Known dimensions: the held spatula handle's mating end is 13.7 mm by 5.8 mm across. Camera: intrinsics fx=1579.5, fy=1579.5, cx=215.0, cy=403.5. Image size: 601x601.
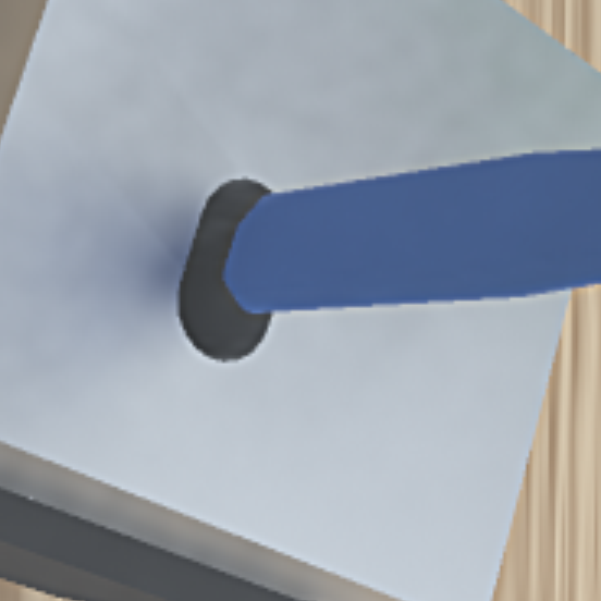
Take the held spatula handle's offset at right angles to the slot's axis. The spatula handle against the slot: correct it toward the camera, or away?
toward the camera
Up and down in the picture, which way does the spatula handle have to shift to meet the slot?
Down
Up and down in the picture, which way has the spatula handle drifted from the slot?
Up
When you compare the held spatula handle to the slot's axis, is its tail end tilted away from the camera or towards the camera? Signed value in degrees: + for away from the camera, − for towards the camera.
0
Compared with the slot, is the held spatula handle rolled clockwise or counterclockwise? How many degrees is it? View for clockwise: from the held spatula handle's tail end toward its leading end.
0°
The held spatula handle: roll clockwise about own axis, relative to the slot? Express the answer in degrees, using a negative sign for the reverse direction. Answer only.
0
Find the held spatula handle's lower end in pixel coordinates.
[242, 255]
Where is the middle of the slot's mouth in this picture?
[235, 269]
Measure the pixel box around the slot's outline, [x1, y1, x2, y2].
[177, 179, 291, 361]
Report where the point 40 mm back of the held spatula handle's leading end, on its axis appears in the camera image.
[509, 226]
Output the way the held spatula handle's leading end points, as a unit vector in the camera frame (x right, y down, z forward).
[-0.59, -0.01, 0.80]
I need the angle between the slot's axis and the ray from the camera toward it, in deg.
37°
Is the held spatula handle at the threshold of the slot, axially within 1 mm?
Yes
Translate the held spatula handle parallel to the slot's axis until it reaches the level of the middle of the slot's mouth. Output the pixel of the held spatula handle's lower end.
[241, 255]
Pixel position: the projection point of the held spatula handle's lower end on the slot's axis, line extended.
[236, 269]
